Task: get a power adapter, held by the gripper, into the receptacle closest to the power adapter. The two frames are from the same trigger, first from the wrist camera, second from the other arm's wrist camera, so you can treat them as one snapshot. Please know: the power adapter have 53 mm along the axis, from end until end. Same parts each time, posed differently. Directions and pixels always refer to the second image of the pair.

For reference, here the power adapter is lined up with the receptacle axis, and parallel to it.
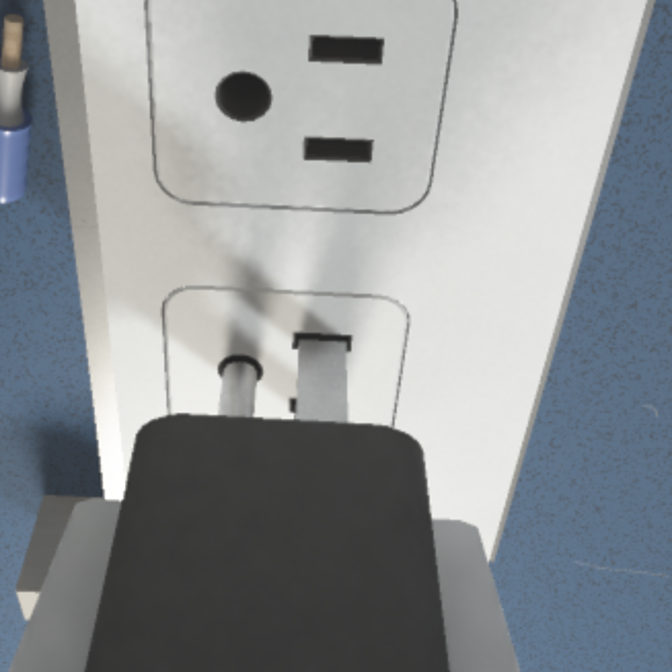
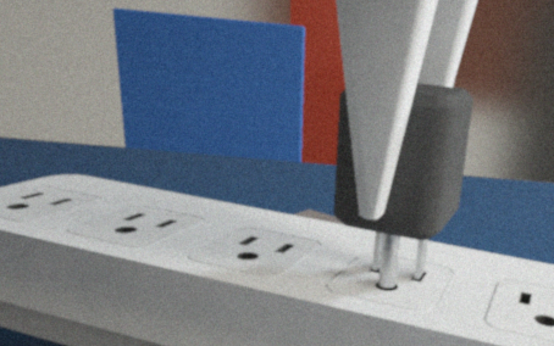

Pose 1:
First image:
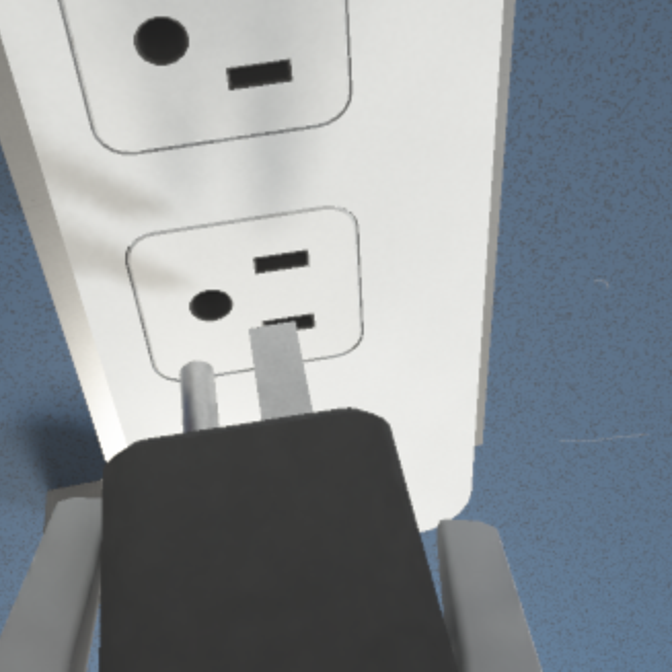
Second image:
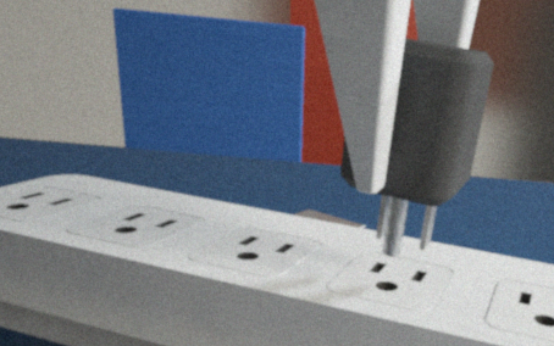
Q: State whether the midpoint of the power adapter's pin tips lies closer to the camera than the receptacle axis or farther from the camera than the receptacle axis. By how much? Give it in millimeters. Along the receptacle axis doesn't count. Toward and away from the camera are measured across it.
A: 3.1 mm closer

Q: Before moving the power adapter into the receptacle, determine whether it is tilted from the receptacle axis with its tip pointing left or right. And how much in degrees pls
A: 3.5 degrees left
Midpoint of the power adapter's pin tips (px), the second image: [397, 247]
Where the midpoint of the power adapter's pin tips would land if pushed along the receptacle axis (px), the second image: [393, 282]
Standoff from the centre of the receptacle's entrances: 10.8 mm

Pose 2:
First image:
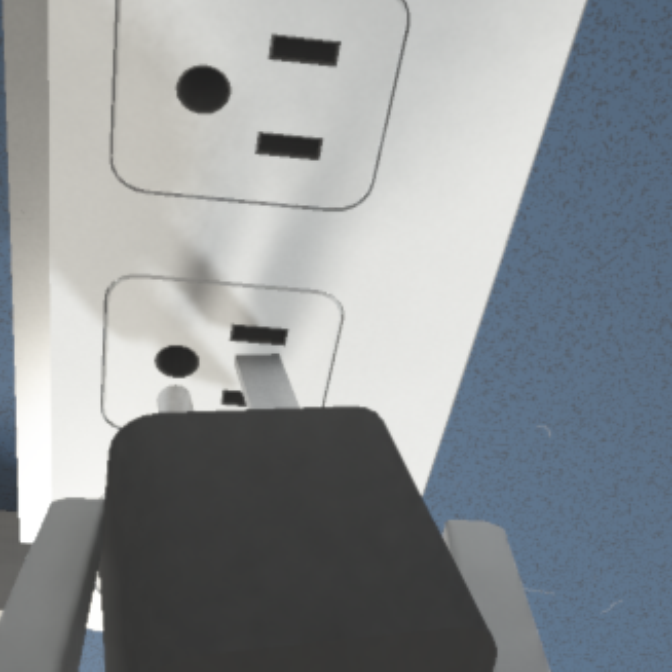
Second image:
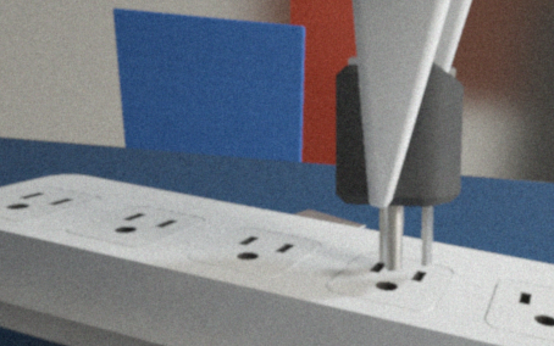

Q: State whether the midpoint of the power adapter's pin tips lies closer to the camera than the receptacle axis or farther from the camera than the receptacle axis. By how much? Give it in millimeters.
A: 0.6 mm closer

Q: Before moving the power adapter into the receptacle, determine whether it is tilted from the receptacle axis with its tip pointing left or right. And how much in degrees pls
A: 4.7 degrees right
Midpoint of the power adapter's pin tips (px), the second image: [400, 266]
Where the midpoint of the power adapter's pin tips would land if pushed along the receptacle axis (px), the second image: [398, 279]
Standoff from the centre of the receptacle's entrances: 4.2 mm

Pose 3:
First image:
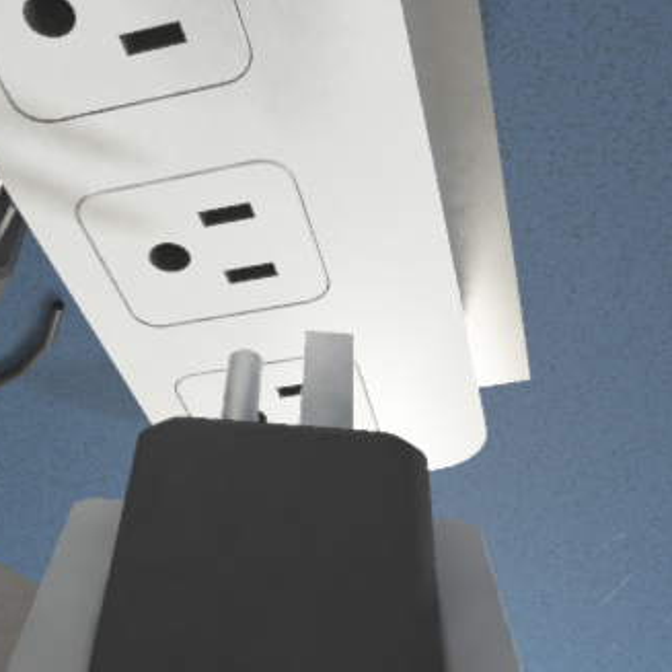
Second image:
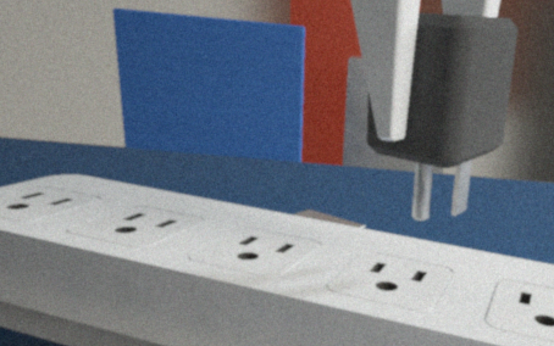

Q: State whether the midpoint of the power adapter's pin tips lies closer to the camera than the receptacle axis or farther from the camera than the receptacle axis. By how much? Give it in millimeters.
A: 9.3 mm farther

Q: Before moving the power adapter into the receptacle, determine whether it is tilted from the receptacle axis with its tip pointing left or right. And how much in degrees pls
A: 2.0 degrees right
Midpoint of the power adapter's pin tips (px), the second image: [430, 212]
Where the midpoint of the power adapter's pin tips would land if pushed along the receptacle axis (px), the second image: [424, 268]
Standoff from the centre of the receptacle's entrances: 17.9 mm
